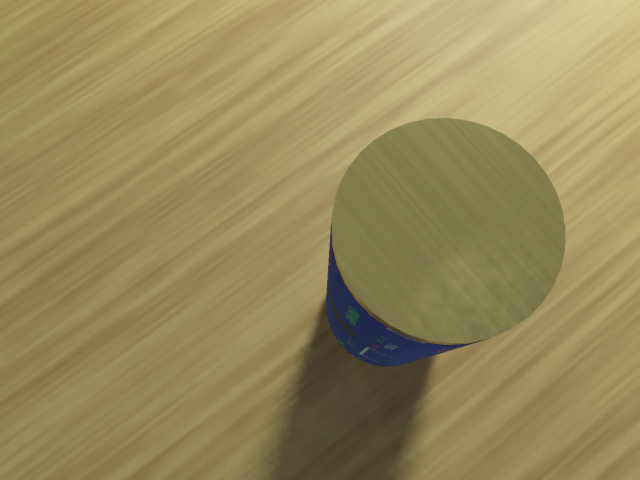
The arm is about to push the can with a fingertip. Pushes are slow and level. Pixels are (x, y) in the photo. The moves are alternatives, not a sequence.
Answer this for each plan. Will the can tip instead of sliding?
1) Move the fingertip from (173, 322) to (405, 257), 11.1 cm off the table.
Yes
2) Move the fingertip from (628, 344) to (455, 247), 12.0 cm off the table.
Yes
